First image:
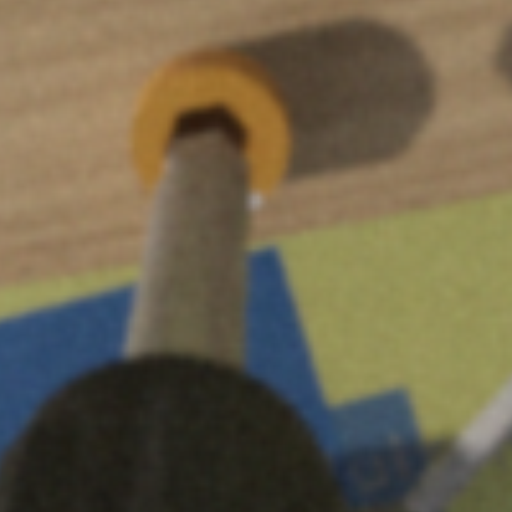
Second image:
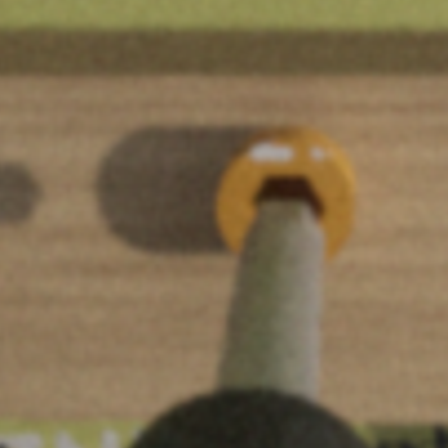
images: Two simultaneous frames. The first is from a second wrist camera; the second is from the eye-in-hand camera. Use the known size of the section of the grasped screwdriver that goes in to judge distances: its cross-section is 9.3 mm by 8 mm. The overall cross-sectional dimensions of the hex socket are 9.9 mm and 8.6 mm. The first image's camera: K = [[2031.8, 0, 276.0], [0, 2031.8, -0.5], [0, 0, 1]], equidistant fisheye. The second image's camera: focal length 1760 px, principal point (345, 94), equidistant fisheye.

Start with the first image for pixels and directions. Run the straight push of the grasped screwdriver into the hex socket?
Yes. It's lined up and straight, so slide it straight in.
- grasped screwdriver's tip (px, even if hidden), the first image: (206, 171)
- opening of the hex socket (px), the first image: (209, 144)
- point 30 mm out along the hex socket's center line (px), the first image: (198, 239)
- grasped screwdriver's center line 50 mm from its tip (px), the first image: (184, 364)
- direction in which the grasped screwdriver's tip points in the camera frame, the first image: [0.00, -0.22, 0.98]
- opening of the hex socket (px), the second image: (286, 208)
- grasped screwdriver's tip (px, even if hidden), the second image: (283, 233)
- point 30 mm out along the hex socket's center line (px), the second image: (277, 289)
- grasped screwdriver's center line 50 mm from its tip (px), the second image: (264, 399)
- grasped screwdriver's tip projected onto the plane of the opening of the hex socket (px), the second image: (286, 209)
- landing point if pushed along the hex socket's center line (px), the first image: (209, 143)
